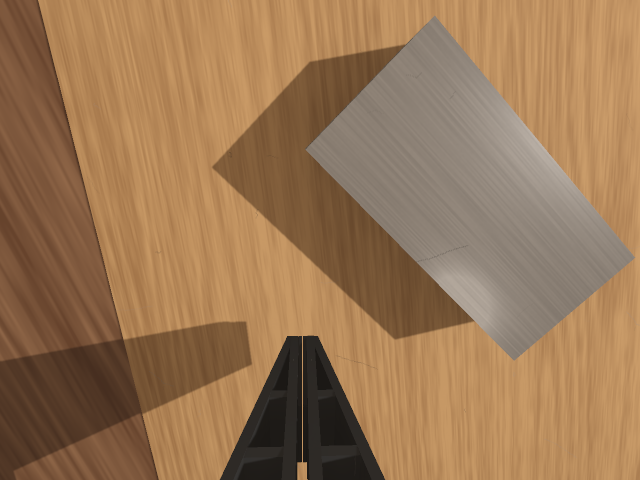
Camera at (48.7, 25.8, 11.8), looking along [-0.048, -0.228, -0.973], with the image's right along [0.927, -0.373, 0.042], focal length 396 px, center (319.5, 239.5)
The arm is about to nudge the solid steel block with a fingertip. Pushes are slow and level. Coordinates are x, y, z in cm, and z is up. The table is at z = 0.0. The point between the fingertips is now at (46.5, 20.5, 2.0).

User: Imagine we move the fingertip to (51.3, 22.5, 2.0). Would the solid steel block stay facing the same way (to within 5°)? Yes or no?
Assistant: Yes
